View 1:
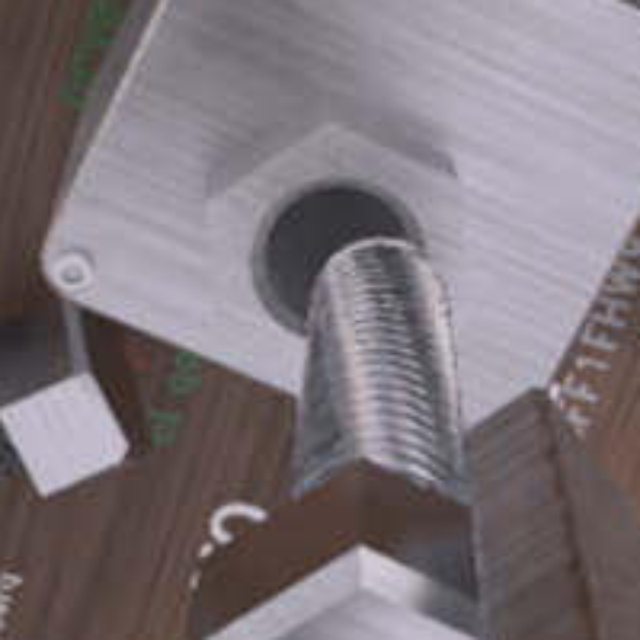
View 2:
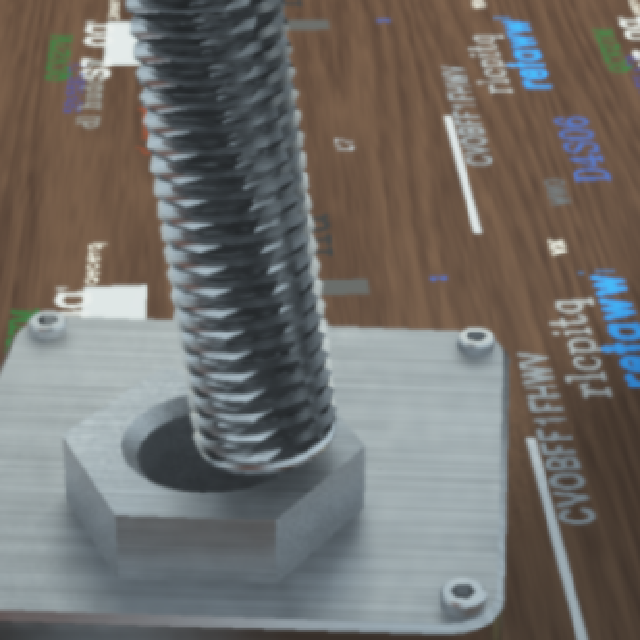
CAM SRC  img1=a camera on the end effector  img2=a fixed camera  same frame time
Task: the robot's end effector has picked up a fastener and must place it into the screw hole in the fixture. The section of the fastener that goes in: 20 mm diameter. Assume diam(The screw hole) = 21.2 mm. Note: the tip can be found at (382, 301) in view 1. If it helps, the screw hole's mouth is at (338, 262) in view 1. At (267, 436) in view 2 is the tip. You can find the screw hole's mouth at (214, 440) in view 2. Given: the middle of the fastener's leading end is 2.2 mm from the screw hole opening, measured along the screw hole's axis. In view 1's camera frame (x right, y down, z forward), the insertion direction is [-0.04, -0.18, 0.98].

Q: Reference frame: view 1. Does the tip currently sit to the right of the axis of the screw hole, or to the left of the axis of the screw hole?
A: Right

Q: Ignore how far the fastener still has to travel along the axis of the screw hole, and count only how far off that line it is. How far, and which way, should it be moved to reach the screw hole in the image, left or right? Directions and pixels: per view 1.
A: 5 mm left

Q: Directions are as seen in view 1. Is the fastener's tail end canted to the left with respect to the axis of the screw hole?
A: Yes

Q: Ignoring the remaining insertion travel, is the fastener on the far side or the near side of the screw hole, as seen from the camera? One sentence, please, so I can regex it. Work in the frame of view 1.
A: It is on the far side.

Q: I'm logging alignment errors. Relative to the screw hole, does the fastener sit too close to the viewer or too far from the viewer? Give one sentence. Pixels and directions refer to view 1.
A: It sits too far from the viewer.

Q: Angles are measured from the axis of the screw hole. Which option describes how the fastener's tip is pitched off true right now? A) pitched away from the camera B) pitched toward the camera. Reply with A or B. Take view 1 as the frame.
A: A

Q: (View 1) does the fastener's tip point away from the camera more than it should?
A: yes
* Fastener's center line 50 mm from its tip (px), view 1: (380, 471)
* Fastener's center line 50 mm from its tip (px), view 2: (221, 108)
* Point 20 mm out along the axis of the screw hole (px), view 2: (211, 315)
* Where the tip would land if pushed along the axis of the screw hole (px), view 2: (267, 450)
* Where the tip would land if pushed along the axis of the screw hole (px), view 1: (380, 295)
